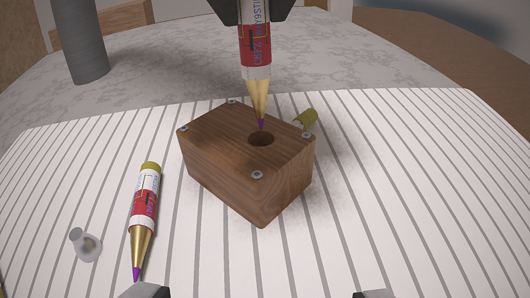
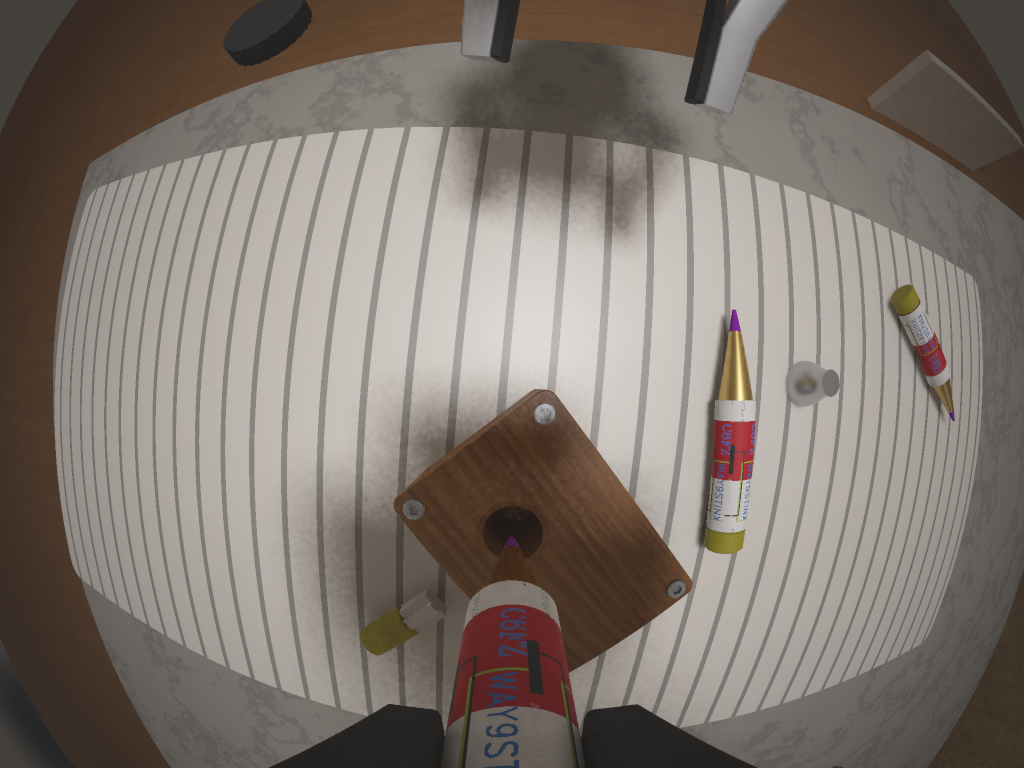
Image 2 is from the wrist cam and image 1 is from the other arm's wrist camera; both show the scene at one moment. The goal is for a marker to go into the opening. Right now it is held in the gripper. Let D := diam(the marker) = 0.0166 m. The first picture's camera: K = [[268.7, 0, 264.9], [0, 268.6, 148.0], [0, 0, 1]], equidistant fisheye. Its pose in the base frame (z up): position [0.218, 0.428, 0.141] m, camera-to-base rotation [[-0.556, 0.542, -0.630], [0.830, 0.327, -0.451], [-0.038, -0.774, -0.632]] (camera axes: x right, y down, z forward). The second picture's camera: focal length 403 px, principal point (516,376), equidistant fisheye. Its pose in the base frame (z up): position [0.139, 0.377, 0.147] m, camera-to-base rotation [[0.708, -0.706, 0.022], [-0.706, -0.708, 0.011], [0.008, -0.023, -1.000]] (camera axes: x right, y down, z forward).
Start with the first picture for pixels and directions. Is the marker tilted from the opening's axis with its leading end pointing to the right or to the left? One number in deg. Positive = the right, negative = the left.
+1
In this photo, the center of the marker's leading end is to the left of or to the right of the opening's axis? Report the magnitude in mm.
right, 0.5 mm
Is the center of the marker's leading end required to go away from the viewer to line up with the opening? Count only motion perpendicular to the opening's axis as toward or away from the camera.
yes
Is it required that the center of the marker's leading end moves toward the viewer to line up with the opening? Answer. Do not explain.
no
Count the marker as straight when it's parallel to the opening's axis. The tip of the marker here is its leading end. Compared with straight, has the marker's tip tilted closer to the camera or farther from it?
Closer to the camera.
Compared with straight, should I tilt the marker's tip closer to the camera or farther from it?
Farther from the camera.
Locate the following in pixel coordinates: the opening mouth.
(260,136)
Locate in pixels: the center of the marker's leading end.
(261,129)
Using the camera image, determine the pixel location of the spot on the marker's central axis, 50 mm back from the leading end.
(255,48)
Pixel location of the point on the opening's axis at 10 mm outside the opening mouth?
(260,122)
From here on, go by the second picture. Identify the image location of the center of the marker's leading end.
(511,539)
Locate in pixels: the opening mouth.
(512,536)
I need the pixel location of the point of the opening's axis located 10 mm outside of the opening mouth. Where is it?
(512,550)
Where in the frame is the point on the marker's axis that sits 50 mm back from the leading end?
(512,672)
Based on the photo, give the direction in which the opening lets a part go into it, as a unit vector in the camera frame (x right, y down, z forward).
[-0.01, 0.02, 1.00]
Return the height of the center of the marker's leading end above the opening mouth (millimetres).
6.3 mm
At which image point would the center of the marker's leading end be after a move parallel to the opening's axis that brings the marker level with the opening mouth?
(512,530)
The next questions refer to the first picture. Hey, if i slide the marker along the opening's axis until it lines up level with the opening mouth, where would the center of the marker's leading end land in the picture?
(261,137)
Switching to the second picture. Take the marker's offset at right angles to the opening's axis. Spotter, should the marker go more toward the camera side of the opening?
No
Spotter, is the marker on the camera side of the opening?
Yes
